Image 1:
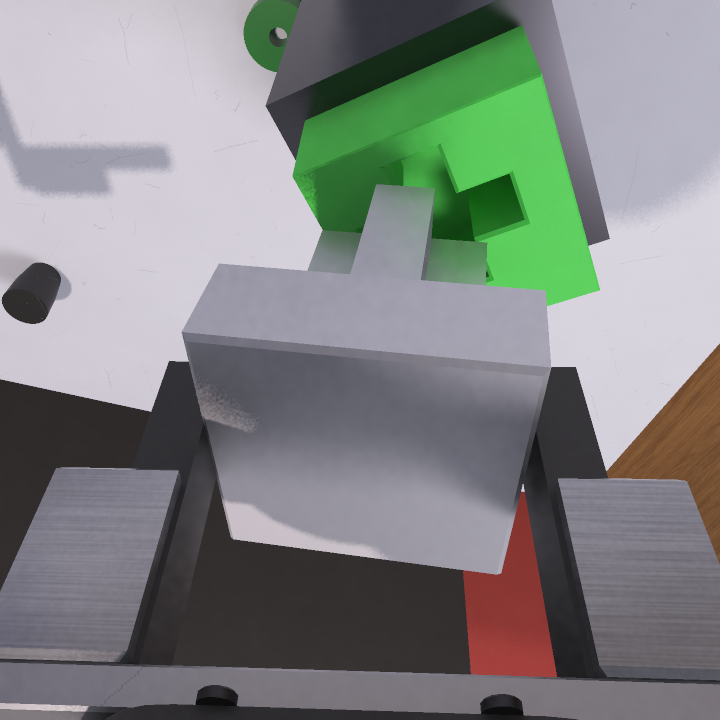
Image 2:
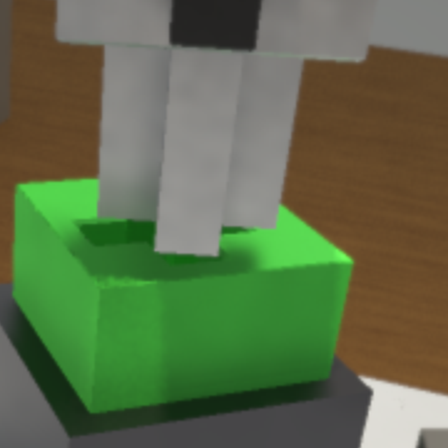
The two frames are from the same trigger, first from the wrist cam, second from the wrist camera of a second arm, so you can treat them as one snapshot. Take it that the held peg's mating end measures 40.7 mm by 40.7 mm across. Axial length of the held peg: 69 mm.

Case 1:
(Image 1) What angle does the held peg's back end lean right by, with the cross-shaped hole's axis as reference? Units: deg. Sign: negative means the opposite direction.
-6.5
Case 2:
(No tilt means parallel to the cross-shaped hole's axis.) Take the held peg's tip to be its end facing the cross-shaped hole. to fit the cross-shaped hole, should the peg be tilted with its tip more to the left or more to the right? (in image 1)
left
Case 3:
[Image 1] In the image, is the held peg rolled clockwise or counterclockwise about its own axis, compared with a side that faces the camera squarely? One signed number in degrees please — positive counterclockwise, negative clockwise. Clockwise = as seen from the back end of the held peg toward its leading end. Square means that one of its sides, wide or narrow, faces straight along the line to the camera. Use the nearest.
7.5
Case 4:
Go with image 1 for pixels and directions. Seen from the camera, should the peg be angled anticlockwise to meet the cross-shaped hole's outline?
Yes
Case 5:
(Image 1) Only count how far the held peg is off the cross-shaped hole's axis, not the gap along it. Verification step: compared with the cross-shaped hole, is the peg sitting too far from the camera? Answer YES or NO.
YES
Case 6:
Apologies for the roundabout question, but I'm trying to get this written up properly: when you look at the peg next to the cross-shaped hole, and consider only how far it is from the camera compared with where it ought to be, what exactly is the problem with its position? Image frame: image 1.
It's too far from the camera
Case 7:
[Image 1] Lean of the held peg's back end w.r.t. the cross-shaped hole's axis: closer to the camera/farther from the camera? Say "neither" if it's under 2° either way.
neither
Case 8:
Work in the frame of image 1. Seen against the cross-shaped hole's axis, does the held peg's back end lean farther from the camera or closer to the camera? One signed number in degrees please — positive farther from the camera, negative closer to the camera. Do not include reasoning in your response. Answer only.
-1.6
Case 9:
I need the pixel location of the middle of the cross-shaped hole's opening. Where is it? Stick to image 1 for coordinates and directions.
(439, 227)
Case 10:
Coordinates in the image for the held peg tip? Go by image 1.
(402, 259)
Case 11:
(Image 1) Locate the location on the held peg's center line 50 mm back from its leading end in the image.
(375, 399)
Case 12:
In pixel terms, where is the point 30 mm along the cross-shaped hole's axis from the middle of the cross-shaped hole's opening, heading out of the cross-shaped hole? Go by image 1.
(445, 299)
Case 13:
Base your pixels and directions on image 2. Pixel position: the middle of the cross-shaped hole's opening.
(164, 225)
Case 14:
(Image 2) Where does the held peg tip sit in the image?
(186, 208)
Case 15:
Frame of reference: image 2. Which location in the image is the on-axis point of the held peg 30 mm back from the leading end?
(199, 83)
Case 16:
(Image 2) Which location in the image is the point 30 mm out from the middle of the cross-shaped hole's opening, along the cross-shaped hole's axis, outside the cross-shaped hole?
(177, 103)
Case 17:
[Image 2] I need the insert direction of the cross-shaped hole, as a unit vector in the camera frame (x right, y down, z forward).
[-0.07, 0.84, 0.54]
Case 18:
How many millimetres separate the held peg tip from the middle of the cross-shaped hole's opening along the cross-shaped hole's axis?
8.5 mm
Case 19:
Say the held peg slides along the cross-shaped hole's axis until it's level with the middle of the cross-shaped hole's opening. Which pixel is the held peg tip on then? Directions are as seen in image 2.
(182, 242)
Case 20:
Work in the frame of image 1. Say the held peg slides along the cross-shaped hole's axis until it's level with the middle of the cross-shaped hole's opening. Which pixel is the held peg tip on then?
(402, 241)
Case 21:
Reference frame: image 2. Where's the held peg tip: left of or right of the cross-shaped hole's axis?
Right
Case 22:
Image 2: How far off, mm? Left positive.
-4.6 mm
